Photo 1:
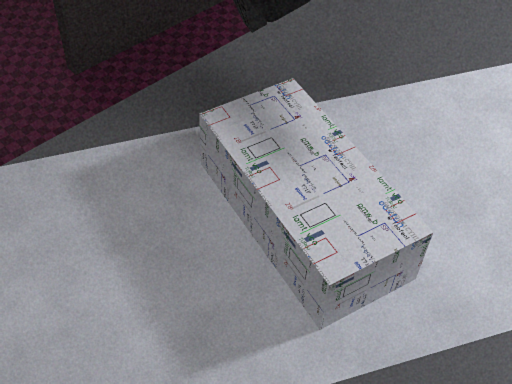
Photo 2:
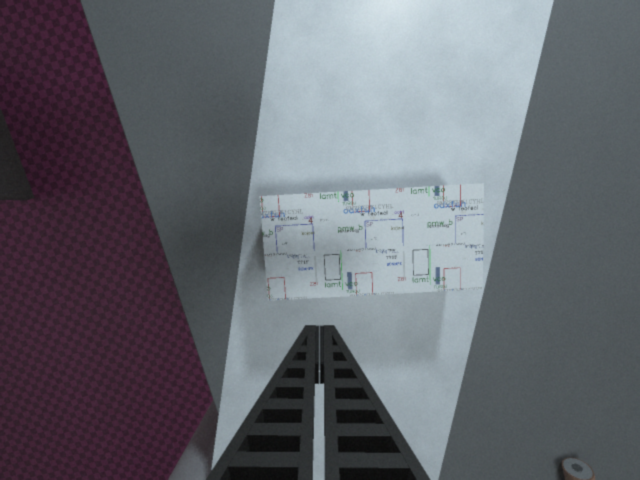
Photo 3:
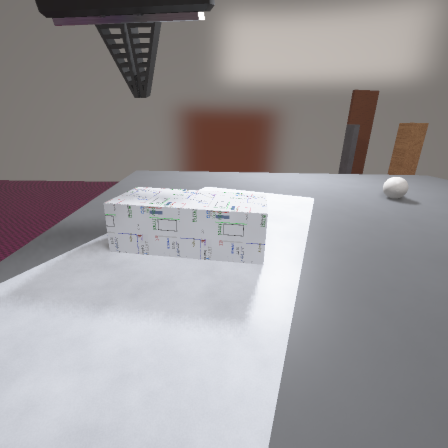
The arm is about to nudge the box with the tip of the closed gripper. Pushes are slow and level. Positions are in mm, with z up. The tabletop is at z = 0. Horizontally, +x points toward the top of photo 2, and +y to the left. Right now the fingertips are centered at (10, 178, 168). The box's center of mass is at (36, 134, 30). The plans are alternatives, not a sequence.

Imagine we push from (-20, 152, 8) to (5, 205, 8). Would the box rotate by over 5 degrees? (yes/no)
yes

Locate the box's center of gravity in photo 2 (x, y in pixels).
(367, 239)

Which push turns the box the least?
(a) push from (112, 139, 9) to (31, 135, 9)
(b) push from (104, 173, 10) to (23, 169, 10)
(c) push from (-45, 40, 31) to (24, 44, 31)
(a)

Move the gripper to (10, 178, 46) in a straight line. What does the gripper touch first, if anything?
The box

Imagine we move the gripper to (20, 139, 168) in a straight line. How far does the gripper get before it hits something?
All the way

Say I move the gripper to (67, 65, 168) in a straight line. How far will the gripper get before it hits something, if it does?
All the way

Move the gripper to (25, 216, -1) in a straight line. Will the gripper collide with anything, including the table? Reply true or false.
true

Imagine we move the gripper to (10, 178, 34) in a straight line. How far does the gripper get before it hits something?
About 109 mm
